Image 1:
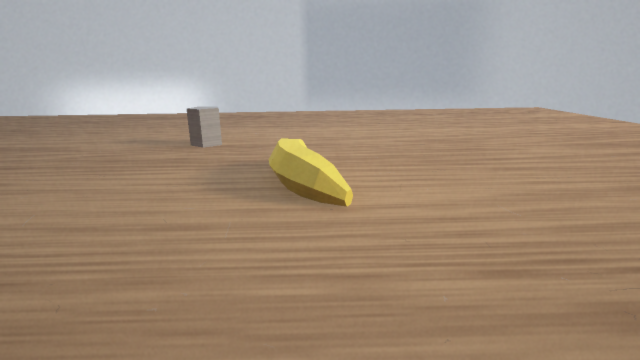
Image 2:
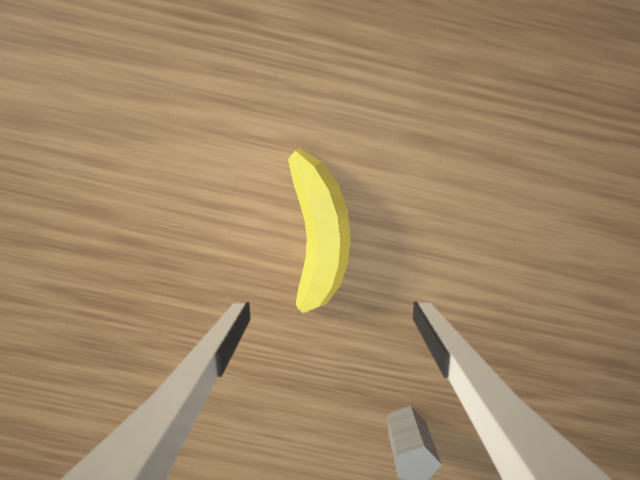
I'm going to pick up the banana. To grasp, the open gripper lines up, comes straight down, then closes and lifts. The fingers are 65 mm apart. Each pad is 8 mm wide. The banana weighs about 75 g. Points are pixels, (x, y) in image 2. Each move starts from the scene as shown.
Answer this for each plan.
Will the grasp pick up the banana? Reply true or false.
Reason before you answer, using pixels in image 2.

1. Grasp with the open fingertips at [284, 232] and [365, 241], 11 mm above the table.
Way in: clear.
The fingers overlap it by 19 mm from their tips.
Width at the pads: 34 mm
Once gripped, the pads press on it about 5° from head-on.
Weight: about 75 g
Center of mass: [321, 237], 6 mm horizontally from the middle of where it's gripped
The pads can hold that.
Answer: true

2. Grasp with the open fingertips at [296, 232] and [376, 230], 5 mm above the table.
Way in: clear.
The fingers overlap it by 25 mm from their tips.
Width at the pads: 34 mm
Once gripped, the pads press on it head-on.
Weight: about 75 g
Center of mass: [321, 237], 6 mm horizontally from the middle of where it's gripped
The pads can hold that.
Answer: true

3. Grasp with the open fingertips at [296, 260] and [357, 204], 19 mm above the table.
Way in: clear.
The fingers overlap it by 11 mm from their tips.
They meet a corner or a slope.
That's too steep for friction to hold.
Answer: false

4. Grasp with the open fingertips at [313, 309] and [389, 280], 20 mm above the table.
Way in: a finger hits the banana at [311, 305].
Answer: false

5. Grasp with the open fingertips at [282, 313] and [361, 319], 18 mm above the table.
Way in: clear.
Between the pads: nothing. They close 3 mm short of it.
Answer: false

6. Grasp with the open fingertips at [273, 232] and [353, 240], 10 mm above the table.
Way in: clear.
The fingers overlap it by 20 mm from their tips.
Width at the pads: 33 mm
Once gripped, the pads press on it about 5° from head-on.
Weight: about 75 g
Center of mass: [321, 237], 5 mm horizontally from the middle of where it's gripped
The pads can hold that.
Answer: true

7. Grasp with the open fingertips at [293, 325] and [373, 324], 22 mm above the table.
Way in: clear.
Between the pads: nothing. They close 13 mm to the side of it.
Answer: false
